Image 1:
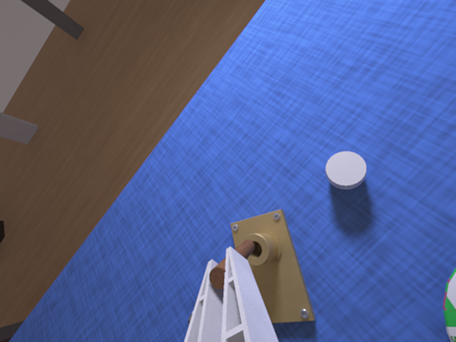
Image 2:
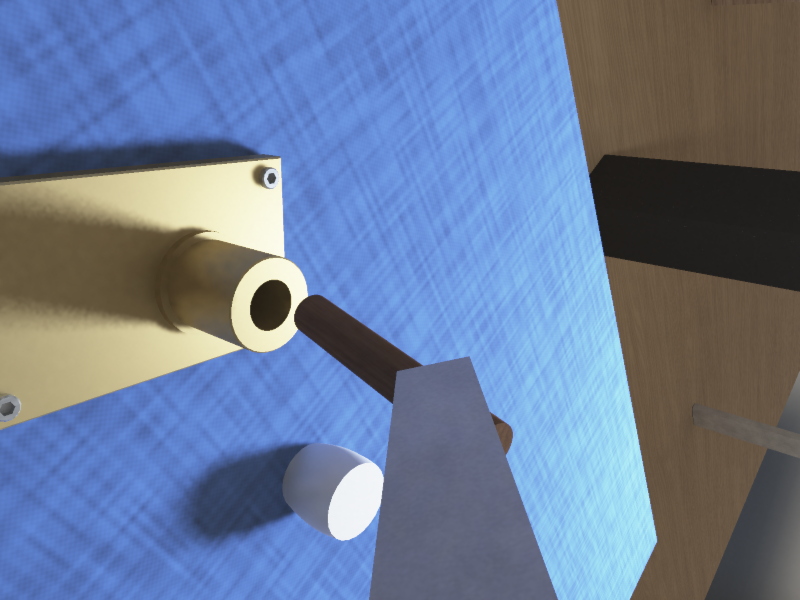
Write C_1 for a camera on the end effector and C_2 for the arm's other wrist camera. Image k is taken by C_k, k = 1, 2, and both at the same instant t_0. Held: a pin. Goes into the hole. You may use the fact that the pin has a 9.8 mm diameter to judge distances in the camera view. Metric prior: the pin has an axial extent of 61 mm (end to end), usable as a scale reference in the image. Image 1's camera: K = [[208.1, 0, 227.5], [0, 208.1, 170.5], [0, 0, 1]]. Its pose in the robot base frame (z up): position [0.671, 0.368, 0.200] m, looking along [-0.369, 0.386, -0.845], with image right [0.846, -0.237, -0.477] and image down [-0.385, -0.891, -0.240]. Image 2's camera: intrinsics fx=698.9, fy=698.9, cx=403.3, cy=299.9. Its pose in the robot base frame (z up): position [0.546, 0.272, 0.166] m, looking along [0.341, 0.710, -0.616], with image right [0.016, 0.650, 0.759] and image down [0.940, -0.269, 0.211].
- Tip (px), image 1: [248, 246]
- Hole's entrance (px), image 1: [254, 249]
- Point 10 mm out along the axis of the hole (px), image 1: [249, 250]
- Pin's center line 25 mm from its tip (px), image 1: [239, 255]
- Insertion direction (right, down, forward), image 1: [0.48, 0.24, 0.85]
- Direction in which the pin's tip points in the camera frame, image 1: [0.32, 0.10, 0.94]
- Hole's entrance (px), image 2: [271, 305]
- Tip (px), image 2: [312, 313]
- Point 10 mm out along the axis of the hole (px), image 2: [298, 314]
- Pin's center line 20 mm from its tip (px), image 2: [359, 349]
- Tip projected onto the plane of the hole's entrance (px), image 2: [281, 303]
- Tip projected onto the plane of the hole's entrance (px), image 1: [253, 245]
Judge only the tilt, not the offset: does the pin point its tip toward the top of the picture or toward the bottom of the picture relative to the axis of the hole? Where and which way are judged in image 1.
Up
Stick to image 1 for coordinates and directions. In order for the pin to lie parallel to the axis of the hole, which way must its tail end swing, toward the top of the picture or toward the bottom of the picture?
Up
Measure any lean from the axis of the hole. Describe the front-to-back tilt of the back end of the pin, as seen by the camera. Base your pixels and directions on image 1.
Leaning toward the camera
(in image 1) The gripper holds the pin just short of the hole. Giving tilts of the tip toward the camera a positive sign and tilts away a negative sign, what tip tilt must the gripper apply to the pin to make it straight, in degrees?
+8°
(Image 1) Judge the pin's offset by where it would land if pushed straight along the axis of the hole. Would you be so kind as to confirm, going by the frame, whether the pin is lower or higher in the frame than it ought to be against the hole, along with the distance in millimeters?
Higher, 3.2 mm
